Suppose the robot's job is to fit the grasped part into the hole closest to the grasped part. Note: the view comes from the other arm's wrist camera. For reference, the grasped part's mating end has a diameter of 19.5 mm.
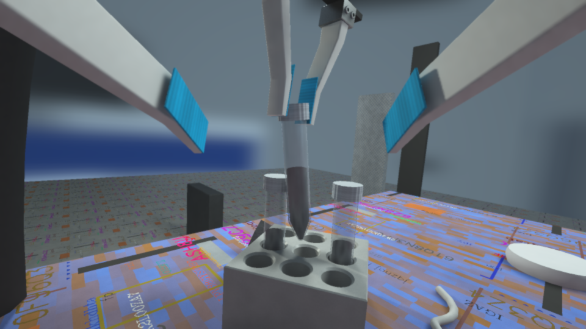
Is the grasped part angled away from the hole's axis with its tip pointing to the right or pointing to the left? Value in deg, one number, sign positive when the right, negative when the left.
7
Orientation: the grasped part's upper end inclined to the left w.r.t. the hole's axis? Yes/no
yes
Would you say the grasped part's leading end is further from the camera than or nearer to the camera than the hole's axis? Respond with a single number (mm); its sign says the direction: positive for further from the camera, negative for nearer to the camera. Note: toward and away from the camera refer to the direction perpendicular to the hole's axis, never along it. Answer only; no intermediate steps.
-1.6
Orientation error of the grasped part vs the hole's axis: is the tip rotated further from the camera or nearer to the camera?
further
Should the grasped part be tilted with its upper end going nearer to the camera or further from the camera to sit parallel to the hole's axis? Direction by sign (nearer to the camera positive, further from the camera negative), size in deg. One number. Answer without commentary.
-7
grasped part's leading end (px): (300, 239)
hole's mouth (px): (306, 250)
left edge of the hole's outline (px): (293, 249)
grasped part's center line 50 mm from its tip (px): (297, 184)
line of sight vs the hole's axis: 64°
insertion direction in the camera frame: [-0.06, 0.99, 0.12]
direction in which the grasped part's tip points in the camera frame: [0.06, 0.97, 0.23]
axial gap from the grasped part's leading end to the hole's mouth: 10.6 mm
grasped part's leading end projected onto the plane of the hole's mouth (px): (299, 250)
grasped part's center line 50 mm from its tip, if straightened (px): (304, 183)
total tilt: 9°
